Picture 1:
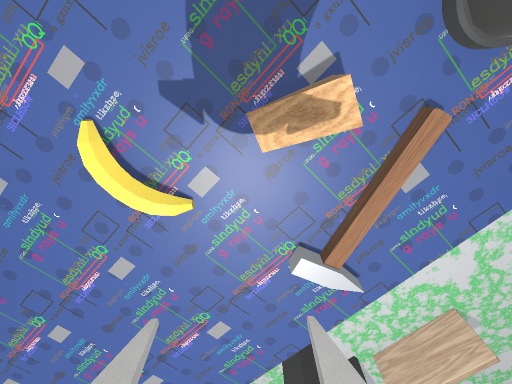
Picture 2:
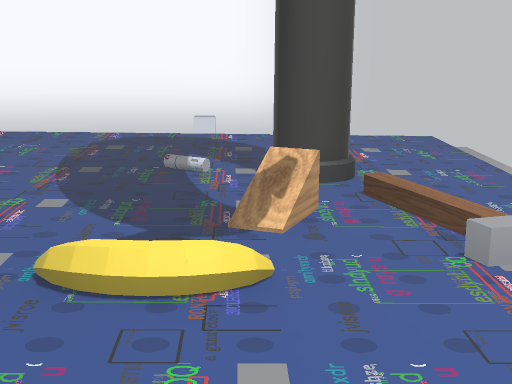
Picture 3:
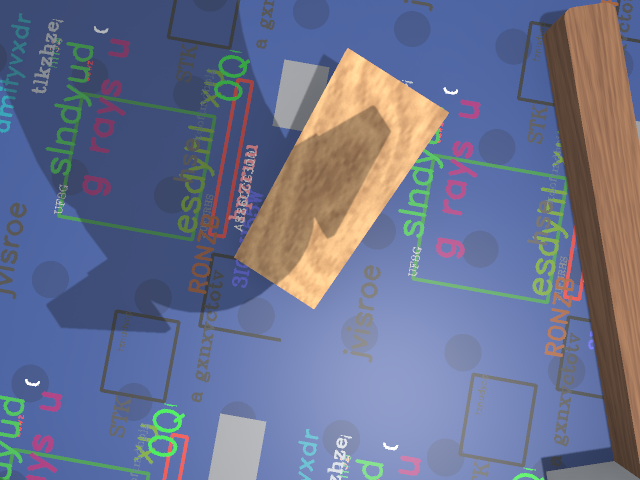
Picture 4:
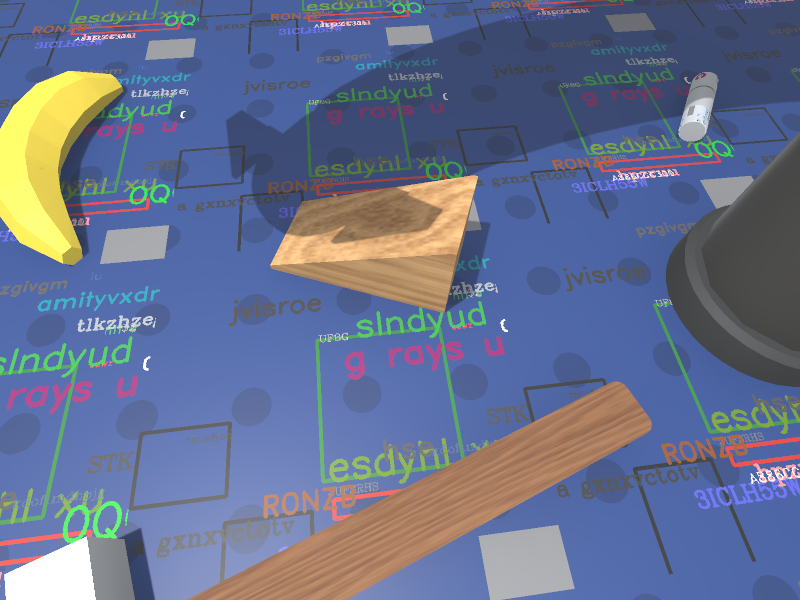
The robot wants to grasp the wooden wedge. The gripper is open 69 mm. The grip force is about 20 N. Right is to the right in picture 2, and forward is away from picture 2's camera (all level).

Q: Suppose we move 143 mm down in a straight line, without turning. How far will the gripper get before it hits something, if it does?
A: All the way
